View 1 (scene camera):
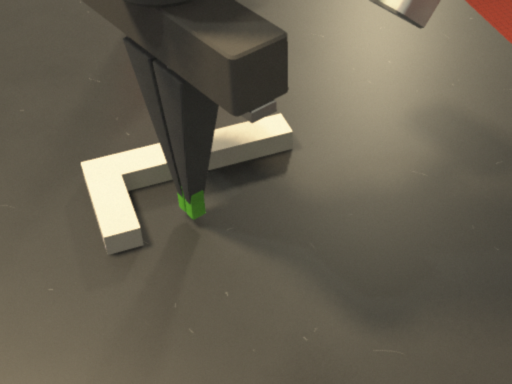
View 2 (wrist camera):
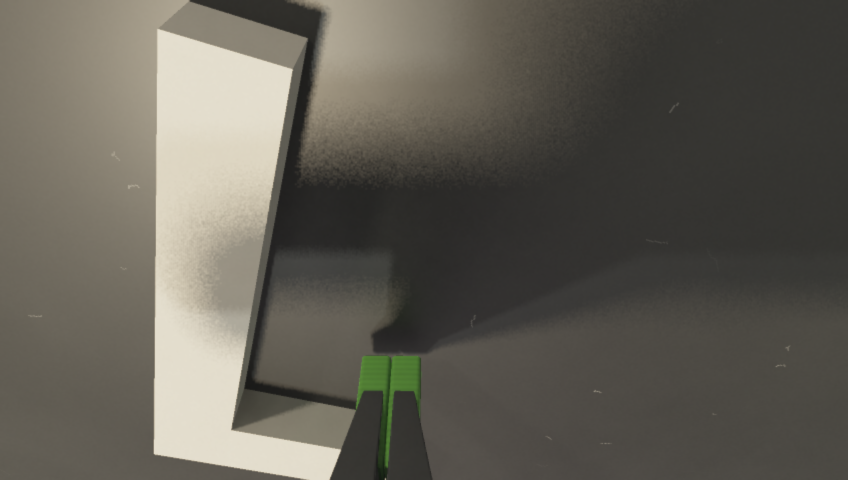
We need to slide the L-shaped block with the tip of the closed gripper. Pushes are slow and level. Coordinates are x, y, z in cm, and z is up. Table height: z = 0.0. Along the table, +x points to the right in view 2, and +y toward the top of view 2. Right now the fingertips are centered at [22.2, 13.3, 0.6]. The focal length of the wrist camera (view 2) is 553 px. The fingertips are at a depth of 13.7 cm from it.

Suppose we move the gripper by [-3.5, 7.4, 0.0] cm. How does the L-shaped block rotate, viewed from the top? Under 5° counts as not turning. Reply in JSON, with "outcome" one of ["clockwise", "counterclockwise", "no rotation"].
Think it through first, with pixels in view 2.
The push goes from [392, 365] to [162, 77].
In view 2, it goes mostly up.
The center of mass is at [245, 344].
The push's line passes right of the center of mass.
Pushing up, right of the center of mass, turns it counterclockwise.
Answer: {"outcome": "counterclockwise"}

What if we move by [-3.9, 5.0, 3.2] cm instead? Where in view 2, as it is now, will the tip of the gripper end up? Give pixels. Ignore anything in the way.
[94, 327]

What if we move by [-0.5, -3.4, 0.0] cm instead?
[378, 439]
